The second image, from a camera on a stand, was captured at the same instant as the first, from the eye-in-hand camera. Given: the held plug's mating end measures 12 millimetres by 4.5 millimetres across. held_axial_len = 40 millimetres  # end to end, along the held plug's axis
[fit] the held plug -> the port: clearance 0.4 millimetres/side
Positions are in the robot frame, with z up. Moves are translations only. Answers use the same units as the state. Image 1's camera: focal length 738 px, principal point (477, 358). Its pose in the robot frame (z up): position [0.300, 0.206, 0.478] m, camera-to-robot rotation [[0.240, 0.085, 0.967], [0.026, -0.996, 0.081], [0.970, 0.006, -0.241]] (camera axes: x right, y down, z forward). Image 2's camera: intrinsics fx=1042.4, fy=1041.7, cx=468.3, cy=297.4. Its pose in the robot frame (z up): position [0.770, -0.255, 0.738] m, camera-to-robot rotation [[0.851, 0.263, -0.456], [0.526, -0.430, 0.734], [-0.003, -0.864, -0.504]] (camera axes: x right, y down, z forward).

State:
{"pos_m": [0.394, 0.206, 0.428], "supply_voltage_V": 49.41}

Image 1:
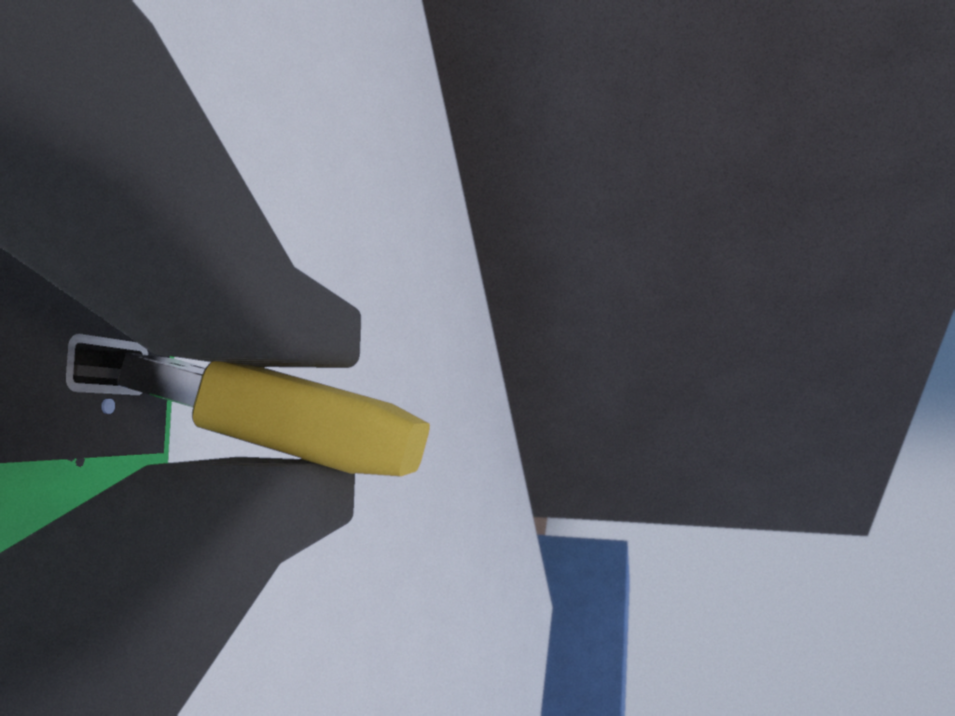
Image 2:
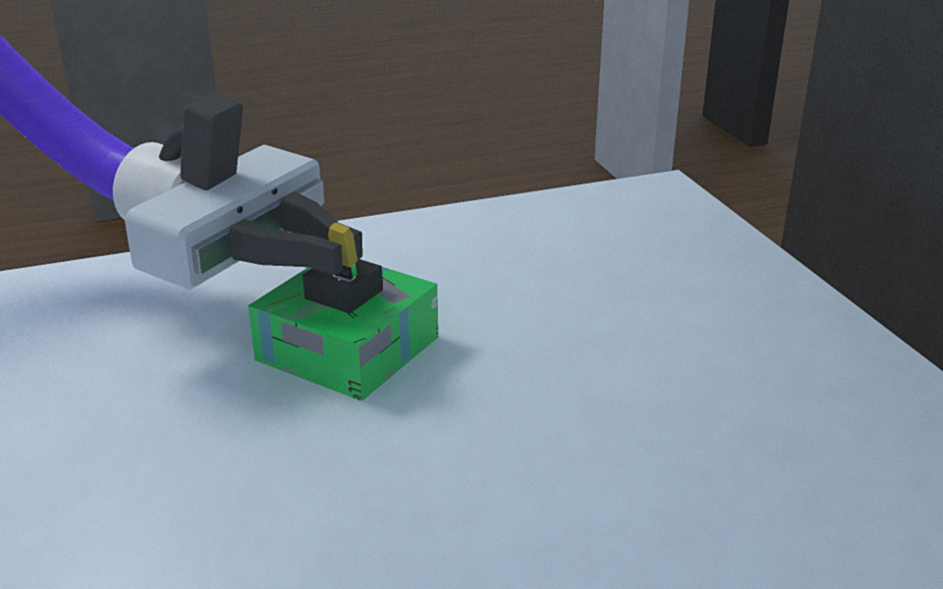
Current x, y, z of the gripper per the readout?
[0.394, 0.206, 0.428]
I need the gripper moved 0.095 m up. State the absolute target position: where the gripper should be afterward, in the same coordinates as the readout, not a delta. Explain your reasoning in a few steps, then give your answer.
Now at [0.394, 0.206, 0.428]
Move by [0.000, 0.000, 0.095]
x: 0.394 + 0.000 = 0.394
y: 0.206 + 0.000 = 0.206
z: 0.428 + 0.095 = 0.523
Answer: [0.394, 0.206, 0.523]
